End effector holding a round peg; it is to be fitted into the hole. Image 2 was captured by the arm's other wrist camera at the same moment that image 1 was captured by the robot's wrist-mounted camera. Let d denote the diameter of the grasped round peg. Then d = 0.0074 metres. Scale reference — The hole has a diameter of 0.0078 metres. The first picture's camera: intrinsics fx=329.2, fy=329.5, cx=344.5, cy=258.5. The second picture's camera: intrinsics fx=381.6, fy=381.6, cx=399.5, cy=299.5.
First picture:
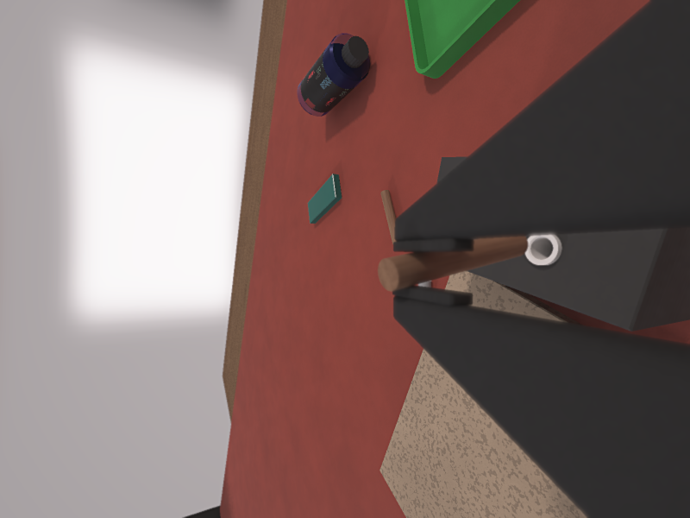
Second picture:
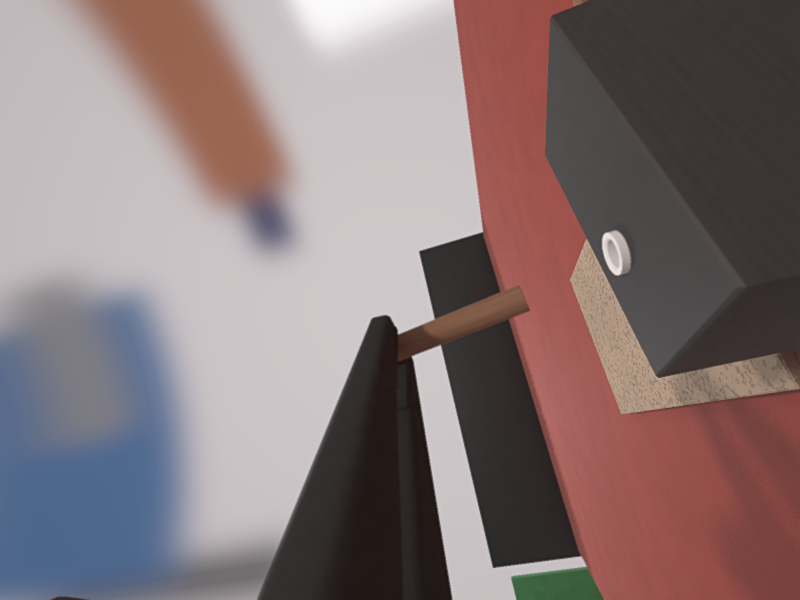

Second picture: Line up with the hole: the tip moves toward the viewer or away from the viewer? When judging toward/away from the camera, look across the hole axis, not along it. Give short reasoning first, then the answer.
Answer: The second picture: tip at (524, 297), hole at (611, 254)
The first picture: tip at (515, 243), hole at (540, 248)
Let g be the gap along the axis, d the offset away from the second picture's camera, and s the offset downward in the second picture
s ≈ 5.2 mm
In the second picture it looks 21.9 mm out along the axis: 0.95 g + 0.32 d - 0.01 s = 21.9
In the first picture it looks -1.0 mm across the axis (down is positive): 0.78 d + 0.62 s = -1.0
Solving: g = 24.9 mm, d = -5.4 mm
Answer: Away

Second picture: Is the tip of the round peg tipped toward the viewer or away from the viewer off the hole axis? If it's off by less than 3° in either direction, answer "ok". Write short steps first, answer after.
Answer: If it were straight, the round peg would be seen about 83° from end-on
It's seen about 91° from end-on
Its tail end leans 91 - 83 = 8° away from the viewer, so its tip points toward the viewer
Answer: Toward

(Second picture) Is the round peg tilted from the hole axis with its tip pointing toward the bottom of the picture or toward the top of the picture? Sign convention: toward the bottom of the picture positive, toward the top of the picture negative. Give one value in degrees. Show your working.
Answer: Tip at (524, 297)
30 mm back along its center line: (423, 338)
If it were straight, that would be at (415, 326)
The difference has a component of 14.1 px toward the bottom of the picture
At about 3.56 px/mm, that's 14.1 / 3.56 = 4.0 mm
Its tail end leans asin(4.0 / 30) = 8° that way, so its tip points toward the top of the picture
Answer: -8
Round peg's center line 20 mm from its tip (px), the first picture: (469, 255)
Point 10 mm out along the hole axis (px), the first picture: (522, 247)
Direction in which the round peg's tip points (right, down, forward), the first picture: [0.86, -0.17, 0.48]
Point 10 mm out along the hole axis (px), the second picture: (572, 264)
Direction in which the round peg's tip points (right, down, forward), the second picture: [0.87, -0.38, -0.30]
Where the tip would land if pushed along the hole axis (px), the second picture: (625, 271)
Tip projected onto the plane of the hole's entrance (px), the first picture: (563, 246)
